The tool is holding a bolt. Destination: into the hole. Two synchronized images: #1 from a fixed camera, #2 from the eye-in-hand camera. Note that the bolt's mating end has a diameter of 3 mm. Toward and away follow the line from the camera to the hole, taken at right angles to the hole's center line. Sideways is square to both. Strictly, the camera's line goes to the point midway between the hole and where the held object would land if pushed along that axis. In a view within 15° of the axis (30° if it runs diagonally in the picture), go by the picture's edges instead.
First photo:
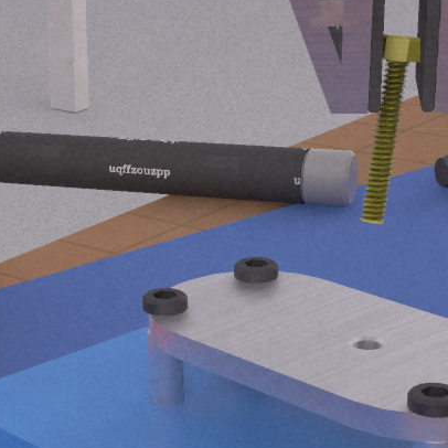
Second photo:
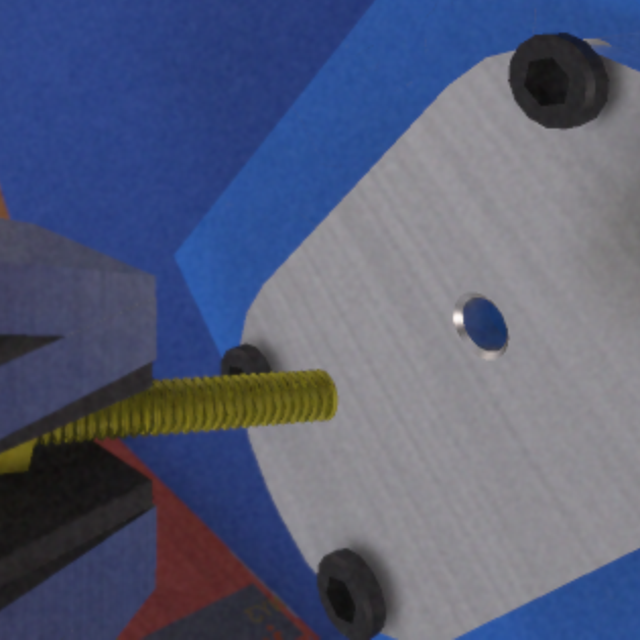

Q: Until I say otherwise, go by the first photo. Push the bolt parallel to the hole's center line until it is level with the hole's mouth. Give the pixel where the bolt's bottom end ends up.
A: (368, 346)

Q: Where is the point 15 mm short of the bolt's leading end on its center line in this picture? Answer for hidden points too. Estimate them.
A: (390, 103)

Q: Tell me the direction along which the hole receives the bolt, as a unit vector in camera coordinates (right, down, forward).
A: [0.07, 0.93, 0.35]

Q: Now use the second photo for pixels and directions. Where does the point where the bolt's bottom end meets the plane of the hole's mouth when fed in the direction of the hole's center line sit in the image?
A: (494, 331)

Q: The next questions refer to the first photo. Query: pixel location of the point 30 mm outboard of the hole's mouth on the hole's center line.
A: (374, 118)

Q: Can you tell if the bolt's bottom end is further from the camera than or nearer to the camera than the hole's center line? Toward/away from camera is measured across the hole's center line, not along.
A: nearer

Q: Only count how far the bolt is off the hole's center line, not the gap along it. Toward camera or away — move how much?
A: 1.2 mm away from the camera.

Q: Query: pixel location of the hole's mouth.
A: (367, 342)

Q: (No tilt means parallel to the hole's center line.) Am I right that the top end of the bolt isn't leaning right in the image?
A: No

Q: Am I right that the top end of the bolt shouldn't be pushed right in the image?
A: Yes

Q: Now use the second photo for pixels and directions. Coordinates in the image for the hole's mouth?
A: (480, 325)

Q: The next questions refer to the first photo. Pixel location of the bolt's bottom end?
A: (371, 221)

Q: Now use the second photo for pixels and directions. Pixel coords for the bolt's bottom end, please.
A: (325, 394)

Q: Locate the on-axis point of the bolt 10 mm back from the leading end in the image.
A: (185, 405)

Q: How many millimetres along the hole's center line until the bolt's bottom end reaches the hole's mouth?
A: 17.0 mm

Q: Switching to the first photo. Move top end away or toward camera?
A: toward

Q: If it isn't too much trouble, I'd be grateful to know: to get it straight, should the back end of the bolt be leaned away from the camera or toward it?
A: Toward

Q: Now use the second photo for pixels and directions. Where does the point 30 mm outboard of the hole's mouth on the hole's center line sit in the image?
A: (145, 447)
